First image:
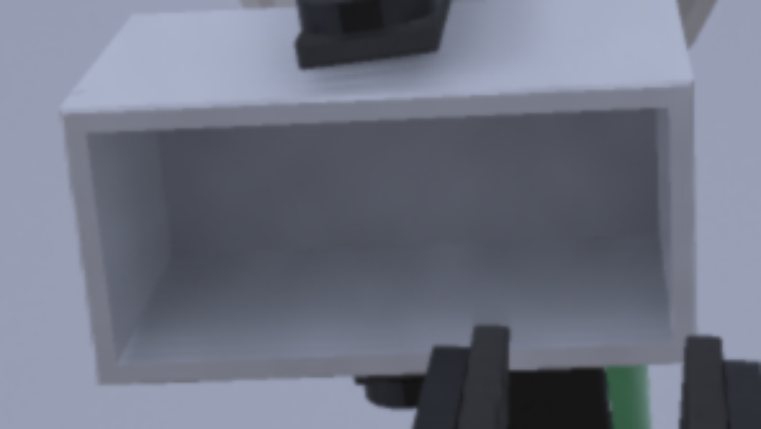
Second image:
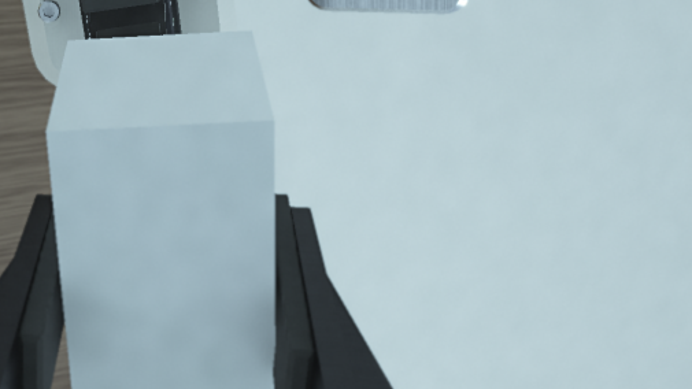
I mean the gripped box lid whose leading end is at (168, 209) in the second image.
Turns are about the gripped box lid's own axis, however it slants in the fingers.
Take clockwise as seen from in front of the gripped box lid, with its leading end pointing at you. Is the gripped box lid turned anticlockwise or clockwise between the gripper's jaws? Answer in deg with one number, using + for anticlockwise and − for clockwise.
-5
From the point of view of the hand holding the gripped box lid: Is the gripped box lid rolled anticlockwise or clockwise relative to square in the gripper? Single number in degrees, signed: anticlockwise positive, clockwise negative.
+5
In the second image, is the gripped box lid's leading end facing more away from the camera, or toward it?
Away
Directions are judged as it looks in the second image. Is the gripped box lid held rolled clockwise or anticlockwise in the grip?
Anticlockwise
